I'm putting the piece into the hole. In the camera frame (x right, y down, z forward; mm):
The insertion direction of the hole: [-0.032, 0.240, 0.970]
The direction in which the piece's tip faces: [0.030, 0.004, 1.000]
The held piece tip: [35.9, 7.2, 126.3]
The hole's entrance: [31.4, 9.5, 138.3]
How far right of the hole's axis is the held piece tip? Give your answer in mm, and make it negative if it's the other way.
4.1
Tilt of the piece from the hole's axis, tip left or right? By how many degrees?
Right, 3.5°
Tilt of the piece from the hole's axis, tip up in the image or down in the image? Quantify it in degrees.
Up, 13.7°
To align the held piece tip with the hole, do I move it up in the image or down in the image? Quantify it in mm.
Up, 0.6 mm
